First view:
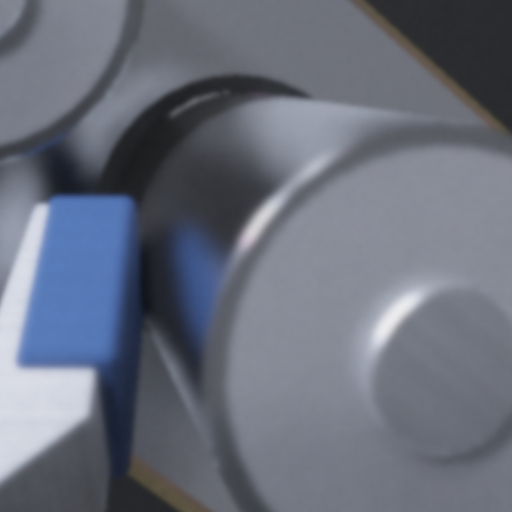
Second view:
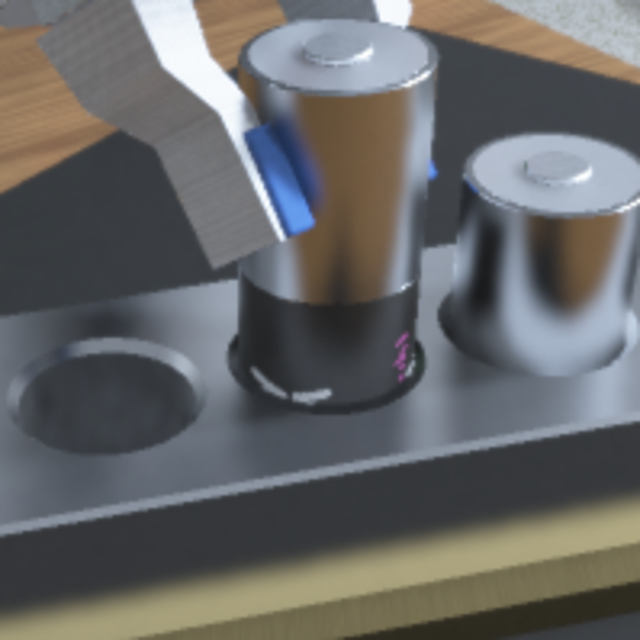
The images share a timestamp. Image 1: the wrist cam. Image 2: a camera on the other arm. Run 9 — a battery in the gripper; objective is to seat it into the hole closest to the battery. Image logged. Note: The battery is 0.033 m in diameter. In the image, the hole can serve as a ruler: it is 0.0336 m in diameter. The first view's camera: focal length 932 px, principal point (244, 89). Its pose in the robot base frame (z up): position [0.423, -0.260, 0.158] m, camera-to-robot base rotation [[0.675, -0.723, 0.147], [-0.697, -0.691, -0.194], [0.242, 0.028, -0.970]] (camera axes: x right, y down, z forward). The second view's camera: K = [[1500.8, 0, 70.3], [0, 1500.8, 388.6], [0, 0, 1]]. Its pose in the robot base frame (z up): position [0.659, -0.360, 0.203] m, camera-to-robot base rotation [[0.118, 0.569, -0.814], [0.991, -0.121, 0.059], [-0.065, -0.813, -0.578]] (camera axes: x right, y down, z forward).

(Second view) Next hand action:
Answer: It's lined up and straight, so guide it straight in.
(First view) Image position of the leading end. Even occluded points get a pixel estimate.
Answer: (237, 216)
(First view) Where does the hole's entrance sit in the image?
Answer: (236, 216)
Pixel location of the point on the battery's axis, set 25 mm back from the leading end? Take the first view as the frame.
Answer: (291, 255)
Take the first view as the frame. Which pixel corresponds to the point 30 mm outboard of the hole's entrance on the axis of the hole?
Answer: (306, 264)
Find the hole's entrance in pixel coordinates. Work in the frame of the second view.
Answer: (325, 356)
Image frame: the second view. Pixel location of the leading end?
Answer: (325, 355)
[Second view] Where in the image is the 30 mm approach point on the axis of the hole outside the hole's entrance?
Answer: (331, 218)
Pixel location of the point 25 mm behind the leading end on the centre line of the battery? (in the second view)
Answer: (330, 240)
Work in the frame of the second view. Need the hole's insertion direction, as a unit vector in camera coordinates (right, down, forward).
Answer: [0.06, 0.81, 0.58]
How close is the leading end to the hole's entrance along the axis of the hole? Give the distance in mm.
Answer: 0 mm
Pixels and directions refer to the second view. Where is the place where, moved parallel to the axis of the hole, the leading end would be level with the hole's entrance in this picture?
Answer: (325, 356)
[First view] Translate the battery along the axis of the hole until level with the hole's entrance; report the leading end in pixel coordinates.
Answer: (236, 216)
